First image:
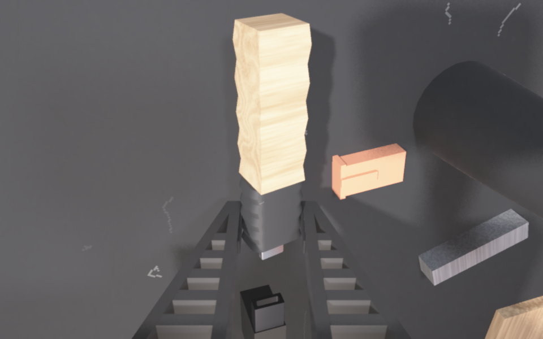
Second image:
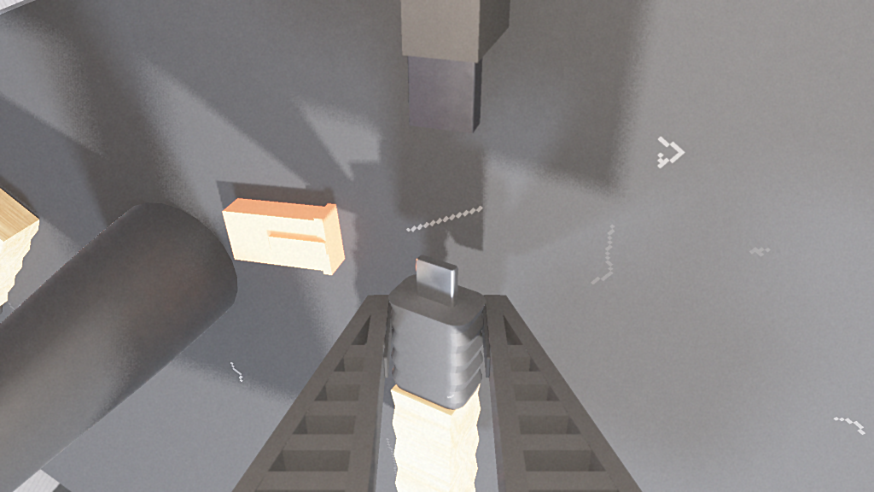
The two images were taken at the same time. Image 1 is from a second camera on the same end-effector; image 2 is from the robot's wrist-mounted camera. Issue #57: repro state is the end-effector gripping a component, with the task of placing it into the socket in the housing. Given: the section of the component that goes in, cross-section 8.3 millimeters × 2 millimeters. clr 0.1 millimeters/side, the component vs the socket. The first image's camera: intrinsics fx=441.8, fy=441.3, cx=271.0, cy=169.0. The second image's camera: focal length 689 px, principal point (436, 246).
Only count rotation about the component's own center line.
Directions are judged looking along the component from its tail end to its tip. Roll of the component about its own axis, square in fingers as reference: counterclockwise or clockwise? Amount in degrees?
30° counterclockwise
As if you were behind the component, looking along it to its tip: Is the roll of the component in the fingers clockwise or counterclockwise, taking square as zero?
counterclockwise
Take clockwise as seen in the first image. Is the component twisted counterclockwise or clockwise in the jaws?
counterclockwise
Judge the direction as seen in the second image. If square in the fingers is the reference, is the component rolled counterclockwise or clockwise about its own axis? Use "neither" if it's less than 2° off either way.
clockwise
